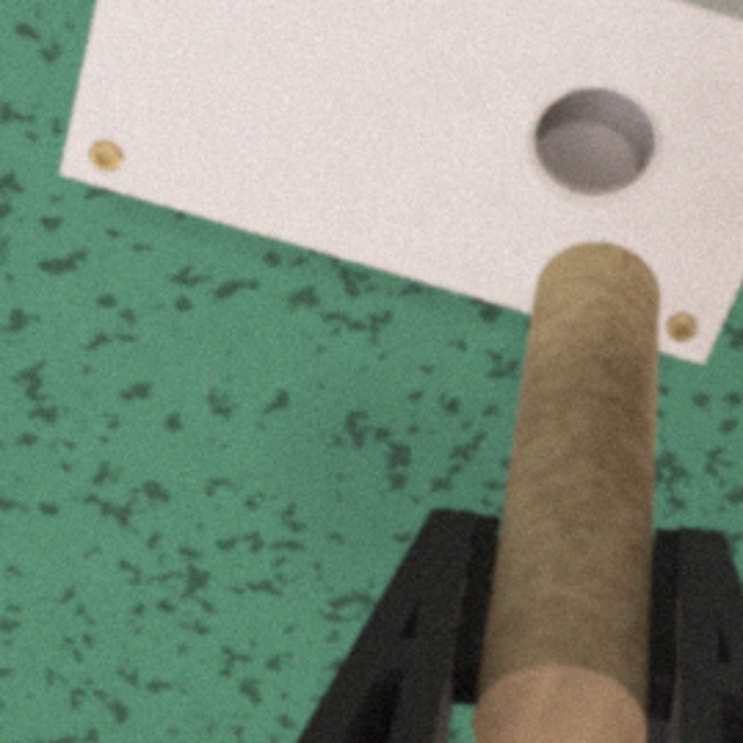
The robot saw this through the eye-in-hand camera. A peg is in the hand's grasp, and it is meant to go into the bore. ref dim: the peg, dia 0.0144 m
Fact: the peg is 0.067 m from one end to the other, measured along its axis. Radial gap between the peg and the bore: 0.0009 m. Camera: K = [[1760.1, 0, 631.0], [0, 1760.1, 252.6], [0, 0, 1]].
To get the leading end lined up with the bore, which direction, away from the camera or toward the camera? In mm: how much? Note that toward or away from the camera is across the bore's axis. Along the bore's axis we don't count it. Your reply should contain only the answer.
0.7 mm away
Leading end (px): [597, 295]
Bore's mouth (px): [594, 146]
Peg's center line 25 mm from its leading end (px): [586, 424]
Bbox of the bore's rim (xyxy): [534, 92, 654, 199]
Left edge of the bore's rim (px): [533, 145]
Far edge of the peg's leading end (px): [596, 347]
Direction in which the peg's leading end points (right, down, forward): [0.03, -0.51, 0.86]
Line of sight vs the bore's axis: 27.3°
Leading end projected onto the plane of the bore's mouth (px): [600, 142]
